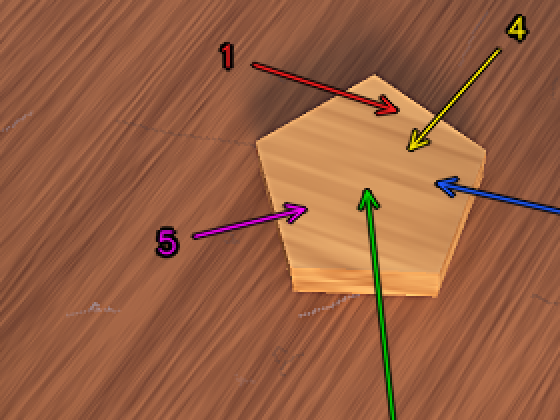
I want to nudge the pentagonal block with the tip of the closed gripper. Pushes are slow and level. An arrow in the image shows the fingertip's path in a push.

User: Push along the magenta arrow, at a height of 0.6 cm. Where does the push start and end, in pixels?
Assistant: From (194, 236) to (303, 209)

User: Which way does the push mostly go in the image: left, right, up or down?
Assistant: right

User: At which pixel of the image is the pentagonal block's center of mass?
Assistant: (369, 192)

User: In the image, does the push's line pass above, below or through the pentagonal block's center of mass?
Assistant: Through it

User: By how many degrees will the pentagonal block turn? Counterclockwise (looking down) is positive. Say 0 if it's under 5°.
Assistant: 0
